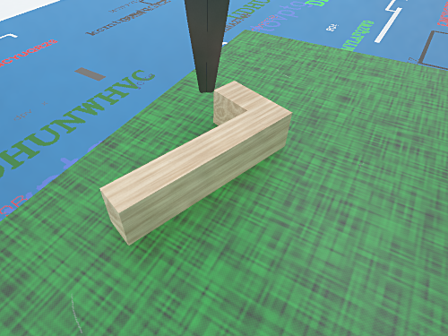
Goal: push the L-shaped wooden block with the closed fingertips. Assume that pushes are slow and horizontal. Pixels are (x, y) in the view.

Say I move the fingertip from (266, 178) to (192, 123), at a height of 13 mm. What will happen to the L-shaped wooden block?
It slides, and turns counterclockwise by about 35° (seen from above).
